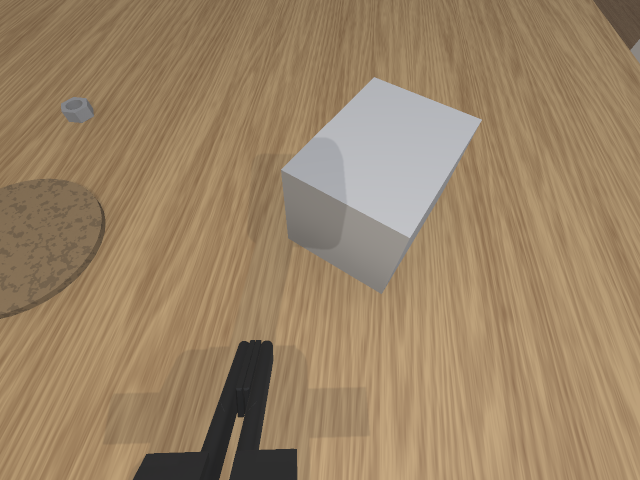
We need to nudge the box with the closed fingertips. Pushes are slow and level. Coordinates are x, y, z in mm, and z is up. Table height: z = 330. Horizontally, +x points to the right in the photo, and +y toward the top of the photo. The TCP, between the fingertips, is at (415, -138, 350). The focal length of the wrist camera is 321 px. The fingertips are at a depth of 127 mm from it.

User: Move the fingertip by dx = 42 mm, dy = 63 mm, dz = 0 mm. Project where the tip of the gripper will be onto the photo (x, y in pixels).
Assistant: (352, 222)

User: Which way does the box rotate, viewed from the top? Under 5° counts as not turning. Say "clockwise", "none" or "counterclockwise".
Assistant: none

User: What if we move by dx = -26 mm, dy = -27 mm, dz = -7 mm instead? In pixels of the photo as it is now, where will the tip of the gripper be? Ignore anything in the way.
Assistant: (182, 429)

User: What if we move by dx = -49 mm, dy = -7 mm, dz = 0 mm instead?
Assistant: (126, 370)
